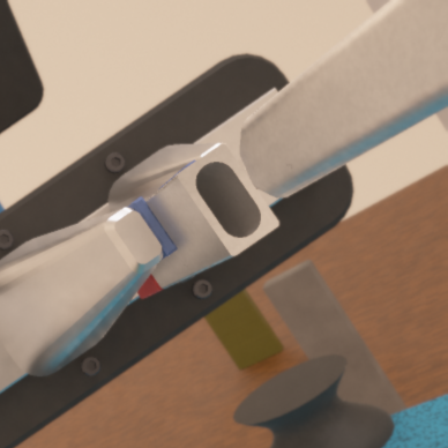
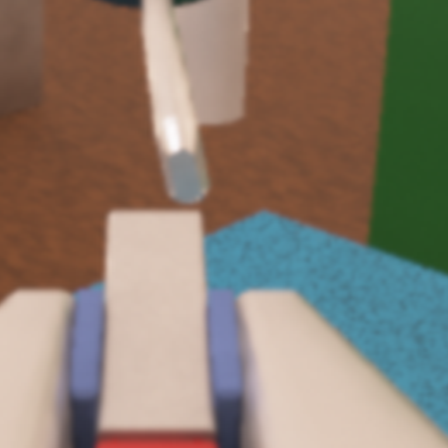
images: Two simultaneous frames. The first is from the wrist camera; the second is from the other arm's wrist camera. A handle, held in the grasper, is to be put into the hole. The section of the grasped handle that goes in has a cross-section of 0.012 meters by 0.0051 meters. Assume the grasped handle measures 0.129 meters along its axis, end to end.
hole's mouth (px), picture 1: (228, 199)
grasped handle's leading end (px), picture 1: (256, 165)
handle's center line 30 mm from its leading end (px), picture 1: (390, 73)
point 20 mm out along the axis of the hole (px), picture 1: (284, 163)
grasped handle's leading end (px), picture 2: (184, 175)
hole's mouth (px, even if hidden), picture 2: (155, 279)
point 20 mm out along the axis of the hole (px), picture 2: (154, 191)
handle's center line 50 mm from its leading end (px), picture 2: (161, 29)
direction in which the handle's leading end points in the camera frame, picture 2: [0.05, 0.54, -0.84]
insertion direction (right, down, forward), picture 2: [0.00, 0.54, -0.84]
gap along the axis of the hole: 20.2 mm
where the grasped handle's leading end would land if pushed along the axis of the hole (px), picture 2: (189, 262)
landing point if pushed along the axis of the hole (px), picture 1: (203, 201)

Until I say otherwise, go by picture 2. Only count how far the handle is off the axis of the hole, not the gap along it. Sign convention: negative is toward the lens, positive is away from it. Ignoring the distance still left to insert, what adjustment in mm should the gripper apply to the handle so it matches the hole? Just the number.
1.9

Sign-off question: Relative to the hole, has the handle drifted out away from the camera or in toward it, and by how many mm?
In toward the camera, 1.9 mm

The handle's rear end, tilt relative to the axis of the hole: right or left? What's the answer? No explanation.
left

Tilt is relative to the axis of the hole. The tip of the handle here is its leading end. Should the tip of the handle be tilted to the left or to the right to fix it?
The tip should be tilted to the left.

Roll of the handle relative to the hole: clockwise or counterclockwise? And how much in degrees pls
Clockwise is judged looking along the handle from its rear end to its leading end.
clockwise, 11°

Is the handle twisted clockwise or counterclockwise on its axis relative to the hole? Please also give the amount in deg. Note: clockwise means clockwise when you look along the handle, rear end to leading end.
clockwise, 11°

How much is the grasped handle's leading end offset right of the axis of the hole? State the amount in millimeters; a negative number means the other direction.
3.6

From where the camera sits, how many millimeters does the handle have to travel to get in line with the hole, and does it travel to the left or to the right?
3.6 mm, to the left
